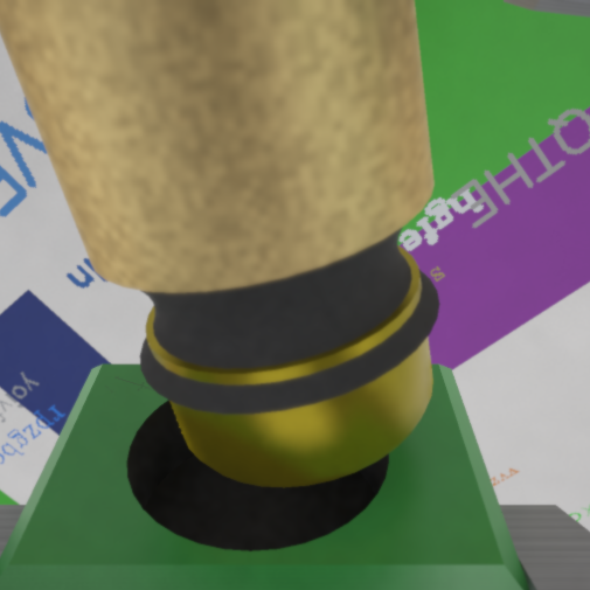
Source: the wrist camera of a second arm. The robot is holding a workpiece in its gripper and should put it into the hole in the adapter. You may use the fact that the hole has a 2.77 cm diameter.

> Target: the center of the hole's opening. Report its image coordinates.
(259, 446)
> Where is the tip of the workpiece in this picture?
(307, 398)
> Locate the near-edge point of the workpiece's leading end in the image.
(312, 484)
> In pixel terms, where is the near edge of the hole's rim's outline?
(255, 550)
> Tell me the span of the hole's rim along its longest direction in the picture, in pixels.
261 px
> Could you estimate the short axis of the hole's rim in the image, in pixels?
177 px
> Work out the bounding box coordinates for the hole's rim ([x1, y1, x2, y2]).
[127, 372, 389, 549]
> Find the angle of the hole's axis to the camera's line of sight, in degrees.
49°
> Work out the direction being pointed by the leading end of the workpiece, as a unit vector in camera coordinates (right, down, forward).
[0.20, 0.86, 0.48]
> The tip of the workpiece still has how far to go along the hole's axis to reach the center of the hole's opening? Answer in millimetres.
3.6 mm
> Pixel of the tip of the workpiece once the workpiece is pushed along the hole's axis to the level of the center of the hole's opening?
(306, 424)
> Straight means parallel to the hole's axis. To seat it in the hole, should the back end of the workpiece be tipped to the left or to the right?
right
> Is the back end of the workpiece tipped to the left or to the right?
left
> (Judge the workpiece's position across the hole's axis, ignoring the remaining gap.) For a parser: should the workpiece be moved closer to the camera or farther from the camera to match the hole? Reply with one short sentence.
It should be moved closer to the camera.
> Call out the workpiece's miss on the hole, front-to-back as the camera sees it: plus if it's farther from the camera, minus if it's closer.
+3.4 mm
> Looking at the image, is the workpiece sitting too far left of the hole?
No
